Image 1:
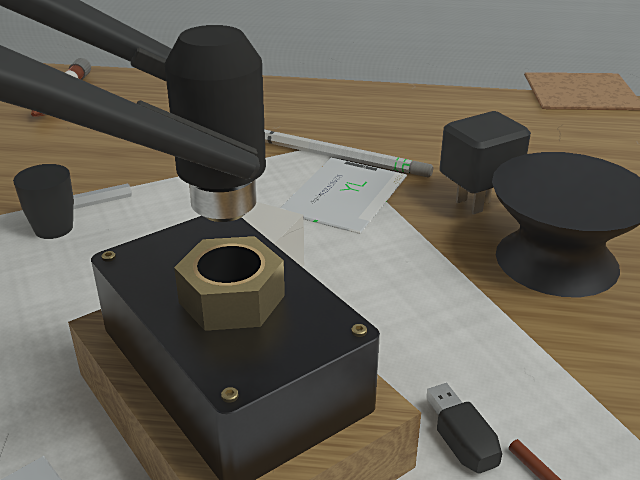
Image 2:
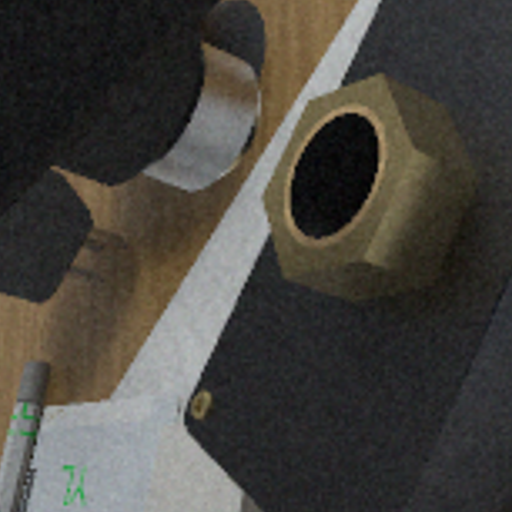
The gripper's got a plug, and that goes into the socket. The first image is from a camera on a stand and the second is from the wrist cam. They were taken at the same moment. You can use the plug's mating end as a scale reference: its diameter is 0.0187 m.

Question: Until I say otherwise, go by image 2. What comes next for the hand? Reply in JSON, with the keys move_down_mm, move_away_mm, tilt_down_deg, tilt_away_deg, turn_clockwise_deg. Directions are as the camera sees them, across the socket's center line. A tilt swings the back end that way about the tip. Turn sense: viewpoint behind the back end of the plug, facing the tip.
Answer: {"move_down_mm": -0.1, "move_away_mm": 0.0, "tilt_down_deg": 0, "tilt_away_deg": 0, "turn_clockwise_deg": 0}
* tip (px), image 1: (224, 209)
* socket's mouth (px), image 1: (229, 263)
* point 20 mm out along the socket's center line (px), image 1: (224, 207)
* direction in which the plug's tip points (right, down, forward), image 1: [-0.01, 0.83, 0.56]
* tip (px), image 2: (229, 131)
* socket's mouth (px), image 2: (333, 174)
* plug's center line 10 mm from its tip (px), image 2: (168, 104)
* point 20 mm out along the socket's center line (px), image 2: (223, 127)
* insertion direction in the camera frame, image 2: [0.68, 0.40, 0.61]
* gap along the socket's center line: 19 mm
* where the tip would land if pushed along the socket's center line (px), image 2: (333, 175)
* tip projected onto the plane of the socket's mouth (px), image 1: (228, 263)
